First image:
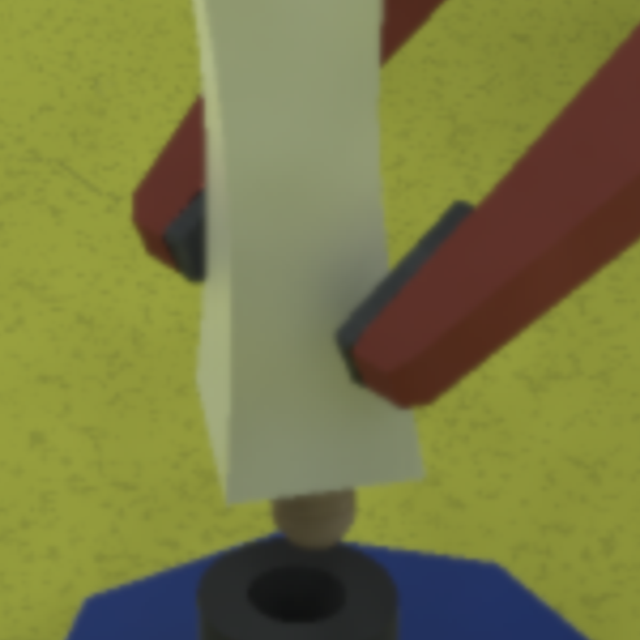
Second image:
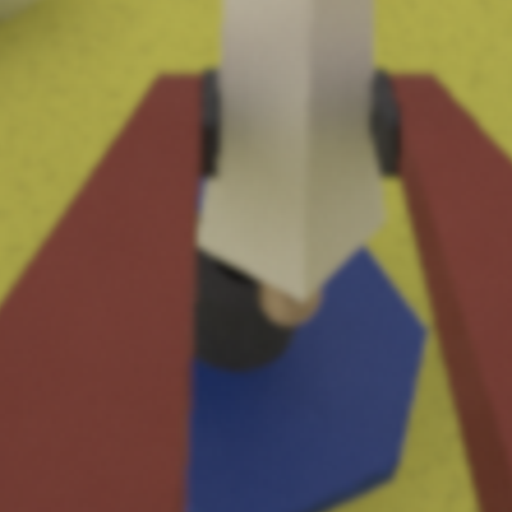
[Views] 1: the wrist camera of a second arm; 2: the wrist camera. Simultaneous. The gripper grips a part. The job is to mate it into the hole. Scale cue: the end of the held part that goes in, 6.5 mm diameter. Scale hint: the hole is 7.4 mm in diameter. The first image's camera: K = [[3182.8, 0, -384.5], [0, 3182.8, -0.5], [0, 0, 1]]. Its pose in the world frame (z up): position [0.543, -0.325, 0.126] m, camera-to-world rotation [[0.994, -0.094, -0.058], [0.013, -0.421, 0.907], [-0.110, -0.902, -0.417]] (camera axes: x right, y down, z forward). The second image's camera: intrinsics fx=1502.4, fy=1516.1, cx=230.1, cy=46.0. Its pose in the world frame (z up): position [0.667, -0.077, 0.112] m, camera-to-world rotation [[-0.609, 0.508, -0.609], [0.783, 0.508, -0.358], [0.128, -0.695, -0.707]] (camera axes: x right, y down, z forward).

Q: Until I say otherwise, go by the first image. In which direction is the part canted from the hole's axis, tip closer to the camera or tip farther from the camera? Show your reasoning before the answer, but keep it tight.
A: If it were straight, the part would be seen about 55° from end-on
It's seen about 43° from end-on
Its top leans 55 - 43 = 12° closer to the camera, so its tip points farther from the camera
Final answer: farther
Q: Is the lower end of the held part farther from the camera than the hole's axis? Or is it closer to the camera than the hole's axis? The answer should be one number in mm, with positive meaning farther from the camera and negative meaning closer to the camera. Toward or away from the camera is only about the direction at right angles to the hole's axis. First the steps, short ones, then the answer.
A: The first image: tip at (314, 524), hole at (297, 594)
The second image: tip at (289, 307), hole at (246, 255)
Let g be the gap along the axis, d the offset away from the first image's camera, and s the offset to the right in the first image
s ≈ 1.4 mm
In the first image it looks 5.4 mm out along the axis: 0.81 g + 0.59 d = 5.4
In the second image it looks -4.4 mm out along the axis: 0.61 g - 0.47 d - 0.64 s = -4.4
Solving: g = 0.6 mm, d = 8.3 mm
Final answer: 8.3
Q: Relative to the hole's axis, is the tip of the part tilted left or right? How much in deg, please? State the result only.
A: right, 2°
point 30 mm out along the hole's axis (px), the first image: (288, 251)
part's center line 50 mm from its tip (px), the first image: (283, 23)
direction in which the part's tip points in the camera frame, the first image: [0.17, 0.79, 0.59]
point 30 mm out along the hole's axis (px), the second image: (288, 68)
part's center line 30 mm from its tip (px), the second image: (296, 82)
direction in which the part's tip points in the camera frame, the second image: [0.00, 0.82, 0.58]
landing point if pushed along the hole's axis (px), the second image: (288, 311)
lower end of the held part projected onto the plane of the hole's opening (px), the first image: (314, 532)
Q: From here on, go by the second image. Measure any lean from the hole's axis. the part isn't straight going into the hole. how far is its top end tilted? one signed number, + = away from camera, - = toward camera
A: +8°
